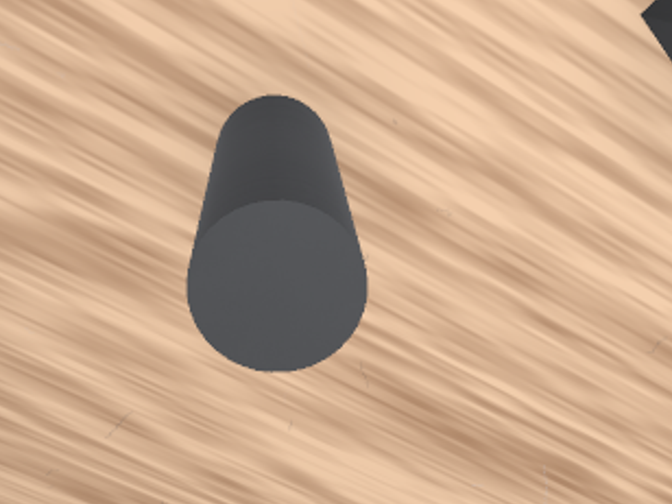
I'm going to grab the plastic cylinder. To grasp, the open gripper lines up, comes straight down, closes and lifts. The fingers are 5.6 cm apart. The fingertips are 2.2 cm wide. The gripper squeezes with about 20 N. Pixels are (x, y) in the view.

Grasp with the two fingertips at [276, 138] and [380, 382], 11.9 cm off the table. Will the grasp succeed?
No
